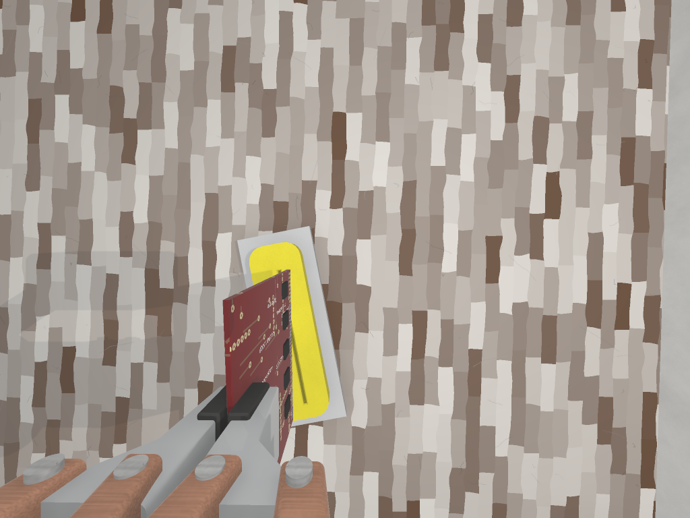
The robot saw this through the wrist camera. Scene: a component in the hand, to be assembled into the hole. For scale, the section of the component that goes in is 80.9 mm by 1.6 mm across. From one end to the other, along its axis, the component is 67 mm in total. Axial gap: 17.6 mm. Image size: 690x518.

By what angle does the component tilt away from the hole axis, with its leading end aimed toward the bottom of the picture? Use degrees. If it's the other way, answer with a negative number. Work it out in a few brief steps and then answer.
Leading end at (290, 345)
30 mm back along its center line: (273, 377)
If it were straight, that would be at (272, 371)
The difference has a component of 5.2 px toward the bottom of the picture
At about 2.47 px/mm, that's 5.2 / 2.47 = 2.1 mm
Its back end leans asin(2.1 / 30) = 4° that way, so its leading end points toward the top of the picture
Final answer: -4
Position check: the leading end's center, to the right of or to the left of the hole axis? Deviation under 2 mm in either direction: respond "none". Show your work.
Leading end at (290, 345), hole at (291, 337)
Gap along the axis ≈ 17.6 mm
Pushed straight in, it lands at (297, 335)
Its miss has a component of 5.4 px to the right
Scale that way ≈ 1.67 px/mm
Offset = 5.4 / 1.67 = 3.2 mm
Final answer: right
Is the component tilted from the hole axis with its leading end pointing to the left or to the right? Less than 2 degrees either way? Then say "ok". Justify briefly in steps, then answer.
Leading end at (290, 345)
30 mm back along its center line: (273, 377)
If it were straight, that would be at (272, 371)
The difference has a component of 1.0 px to the right
At about 2.46 px/mm, that's 1.0 / 2.46 = 0.4 mm
Its back end leans asin(0.4 / 30) = 1° that way, so its leading end points to the left
Final answer: ok
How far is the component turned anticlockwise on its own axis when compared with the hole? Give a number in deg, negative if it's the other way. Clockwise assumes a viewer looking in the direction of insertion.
-11
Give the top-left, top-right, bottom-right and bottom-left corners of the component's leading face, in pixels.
(287, 272), (290, 272), (293, 415), (290, 415)
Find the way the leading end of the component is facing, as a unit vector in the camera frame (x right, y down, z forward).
[0.00, -0.07, 1.00]
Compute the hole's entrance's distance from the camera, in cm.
15.8 cm
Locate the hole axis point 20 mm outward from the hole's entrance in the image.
(282, 349)
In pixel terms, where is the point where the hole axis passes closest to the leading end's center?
(284, 347)
